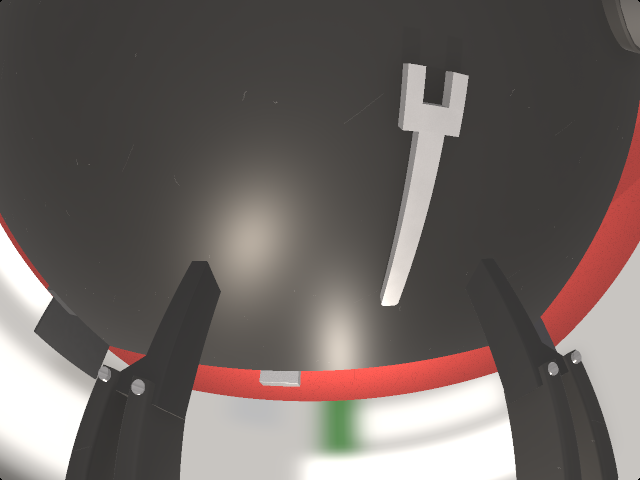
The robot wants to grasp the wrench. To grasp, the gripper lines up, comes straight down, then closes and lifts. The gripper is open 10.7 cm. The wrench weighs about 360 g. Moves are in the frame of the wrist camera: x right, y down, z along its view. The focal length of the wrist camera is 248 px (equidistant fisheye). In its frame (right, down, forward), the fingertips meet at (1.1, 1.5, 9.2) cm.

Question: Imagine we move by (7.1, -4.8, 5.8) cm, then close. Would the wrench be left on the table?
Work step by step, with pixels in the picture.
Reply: Open fingertips: (366, 187) and (502, 195)
Their height above the table: 1.9 cm
Way in: clear.
Between the pads: nothing. They close 0.8 cm short of it.
Answer: Yes.

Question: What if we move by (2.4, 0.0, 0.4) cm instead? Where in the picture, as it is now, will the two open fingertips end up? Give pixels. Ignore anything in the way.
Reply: (273, 278) and (505, 270)

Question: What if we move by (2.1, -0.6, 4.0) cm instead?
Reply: (281, 256) and (464, 254)
